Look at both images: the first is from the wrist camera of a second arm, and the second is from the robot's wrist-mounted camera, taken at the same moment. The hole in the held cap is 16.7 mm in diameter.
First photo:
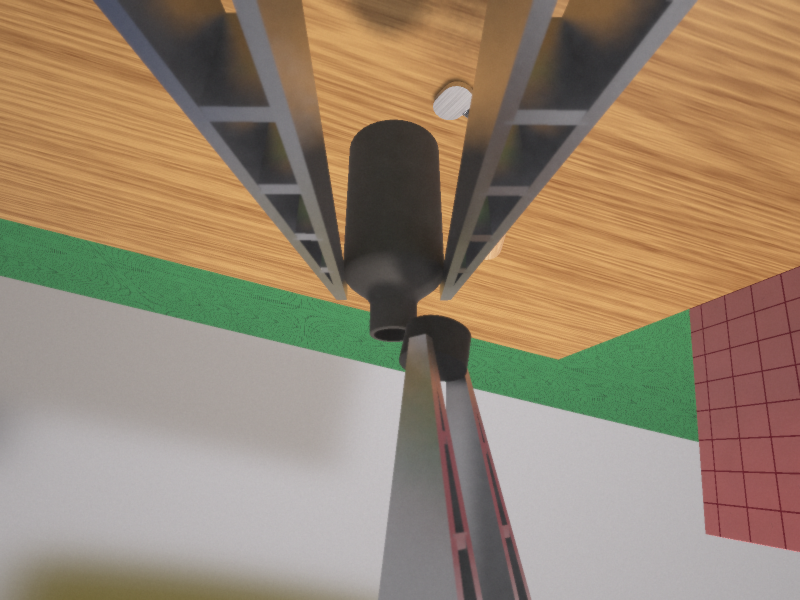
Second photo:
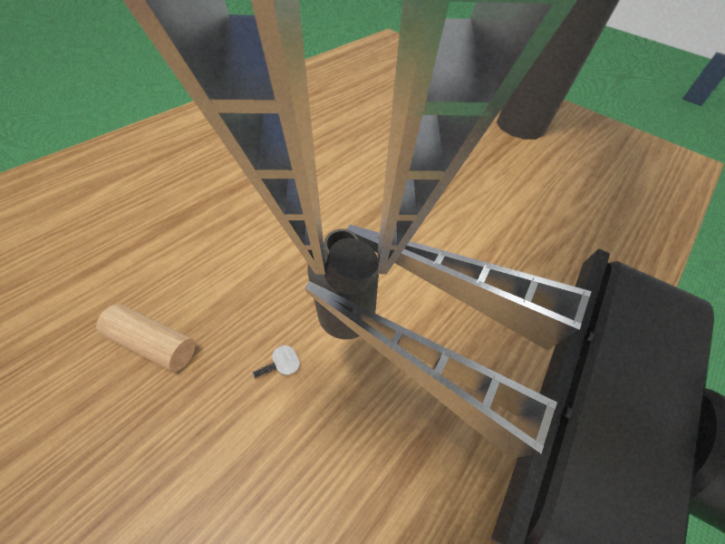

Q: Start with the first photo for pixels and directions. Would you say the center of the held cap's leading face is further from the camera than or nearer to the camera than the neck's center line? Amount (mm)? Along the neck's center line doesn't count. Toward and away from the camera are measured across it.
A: nearer, 10 mm
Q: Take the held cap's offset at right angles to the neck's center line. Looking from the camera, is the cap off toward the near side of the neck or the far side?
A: Near side
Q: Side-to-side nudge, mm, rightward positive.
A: -14 mm
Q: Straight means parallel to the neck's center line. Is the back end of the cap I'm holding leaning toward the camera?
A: Yes.
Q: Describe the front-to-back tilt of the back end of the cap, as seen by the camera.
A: Leaning toward the camera
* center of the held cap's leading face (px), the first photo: [438, 332]
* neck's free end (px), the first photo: [393, 335]
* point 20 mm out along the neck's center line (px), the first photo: [393, 398]
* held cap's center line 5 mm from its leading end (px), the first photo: [435, 347]
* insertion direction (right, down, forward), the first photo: [0.00, -0.92, 0.40]
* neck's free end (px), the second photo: [341, 243]
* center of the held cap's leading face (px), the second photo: [347, 274]
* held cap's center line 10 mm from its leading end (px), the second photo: [353, 260]
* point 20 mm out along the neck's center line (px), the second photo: [339, 214]
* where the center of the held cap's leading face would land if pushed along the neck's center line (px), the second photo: [347, 277]
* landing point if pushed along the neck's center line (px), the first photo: [438, 323]
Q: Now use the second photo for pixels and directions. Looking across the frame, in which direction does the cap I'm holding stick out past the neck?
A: To the right.
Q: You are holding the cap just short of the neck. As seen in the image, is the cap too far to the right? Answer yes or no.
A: Yes
